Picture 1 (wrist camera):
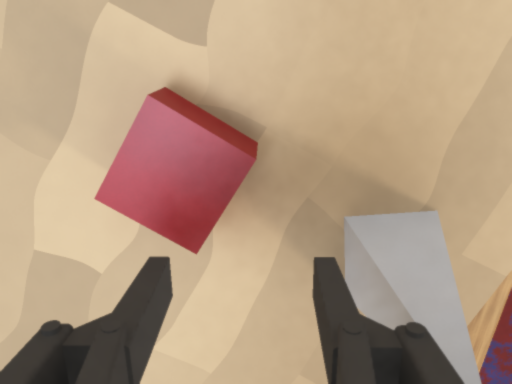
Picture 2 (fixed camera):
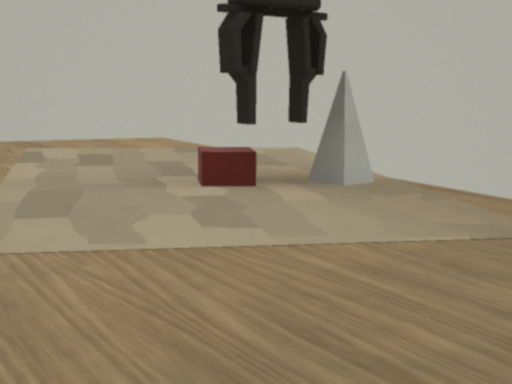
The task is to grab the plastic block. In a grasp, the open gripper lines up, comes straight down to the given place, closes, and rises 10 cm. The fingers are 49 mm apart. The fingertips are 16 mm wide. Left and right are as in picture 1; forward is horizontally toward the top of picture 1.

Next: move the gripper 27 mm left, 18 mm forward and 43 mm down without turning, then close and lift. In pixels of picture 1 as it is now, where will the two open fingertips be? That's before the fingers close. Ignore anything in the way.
[127, 188] and [241, 188]

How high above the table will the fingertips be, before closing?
8 mm

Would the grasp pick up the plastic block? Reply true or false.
false

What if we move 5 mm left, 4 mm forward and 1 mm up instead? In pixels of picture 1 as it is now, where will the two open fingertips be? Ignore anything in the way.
[156, 267] and [299, 267]

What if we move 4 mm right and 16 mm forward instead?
[178, 234] and [325, 234]

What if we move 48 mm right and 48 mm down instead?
[301, 223] and [411, 223]

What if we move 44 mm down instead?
[192, 226] and [303, 226]

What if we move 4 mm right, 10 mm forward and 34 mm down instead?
[195, 214] and [315, 214]

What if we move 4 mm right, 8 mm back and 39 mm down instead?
[201, 248] and [313, 248]

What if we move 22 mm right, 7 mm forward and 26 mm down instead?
[239, 229] and [363, 229]

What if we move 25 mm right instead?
[243, 278] and [386, 278]
